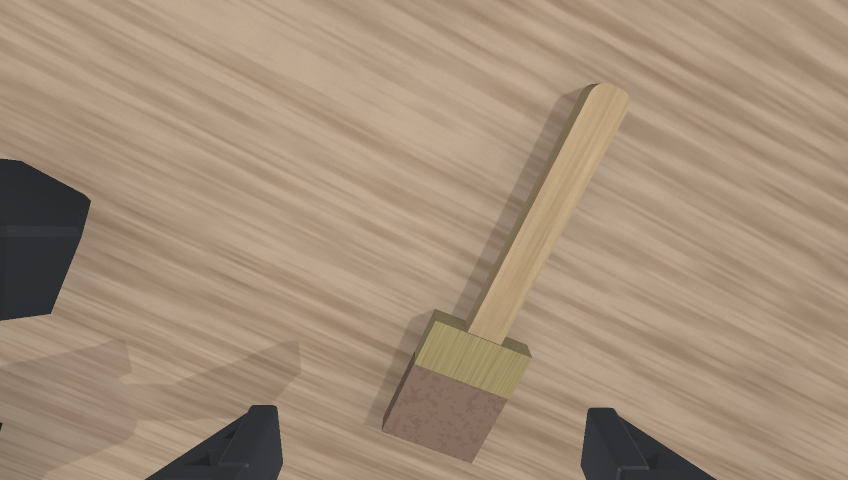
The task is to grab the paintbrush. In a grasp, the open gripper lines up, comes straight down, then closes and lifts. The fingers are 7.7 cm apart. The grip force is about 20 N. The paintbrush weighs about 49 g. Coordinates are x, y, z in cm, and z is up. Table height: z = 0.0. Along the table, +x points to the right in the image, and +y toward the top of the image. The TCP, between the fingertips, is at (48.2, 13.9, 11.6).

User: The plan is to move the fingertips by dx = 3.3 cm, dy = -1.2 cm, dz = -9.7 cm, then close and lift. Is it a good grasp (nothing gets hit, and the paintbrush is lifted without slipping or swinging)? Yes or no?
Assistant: No

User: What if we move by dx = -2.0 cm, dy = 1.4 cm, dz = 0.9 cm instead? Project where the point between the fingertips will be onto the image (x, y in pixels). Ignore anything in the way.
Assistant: (343, 413)

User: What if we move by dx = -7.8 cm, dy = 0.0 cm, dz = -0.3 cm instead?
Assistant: (136, 426)

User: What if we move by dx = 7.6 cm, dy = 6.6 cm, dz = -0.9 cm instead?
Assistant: (765, 171)

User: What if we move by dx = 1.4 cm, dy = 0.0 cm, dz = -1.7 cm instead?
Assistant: (479, 395)

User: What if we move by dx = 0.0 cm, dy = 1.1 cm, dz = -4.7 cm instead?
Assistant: (430, 314)

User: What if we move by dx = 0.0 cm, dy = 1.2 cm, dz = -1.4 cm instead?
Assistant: (431, 365)

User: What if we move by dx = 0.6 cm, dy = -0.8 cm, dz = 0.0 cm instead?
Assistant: (453, 463)
